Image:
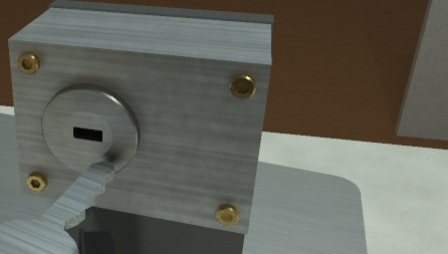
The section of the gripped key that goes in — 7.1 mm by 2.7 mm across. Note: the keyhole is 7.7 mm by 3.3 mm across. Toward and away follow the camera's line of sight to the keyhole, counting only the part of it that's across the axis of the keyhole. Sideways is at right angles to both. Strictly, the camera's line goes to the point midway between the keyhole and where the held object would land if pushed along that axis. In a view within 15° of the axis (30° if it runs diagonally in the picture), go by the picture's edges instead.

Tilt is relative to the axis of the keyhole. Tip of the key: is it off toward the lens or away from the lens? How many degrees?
Toward the lens, 5.1°

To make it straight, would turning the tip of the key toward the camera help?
No

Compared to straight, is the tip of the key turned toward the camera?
Yes

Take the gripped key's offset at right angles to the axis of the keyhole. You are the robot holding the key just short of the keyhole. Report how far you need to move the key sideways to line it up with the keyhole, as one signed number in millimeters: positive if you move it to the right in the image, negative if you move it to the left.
-8.7 mm

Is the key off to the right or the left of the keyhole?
It's off to the right.

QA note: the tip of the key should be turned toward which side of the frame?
Left

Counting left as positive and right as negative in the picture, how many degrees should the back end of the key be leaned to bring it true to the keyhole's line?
-9.7°

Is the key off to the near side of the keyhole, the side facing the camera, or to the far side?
far
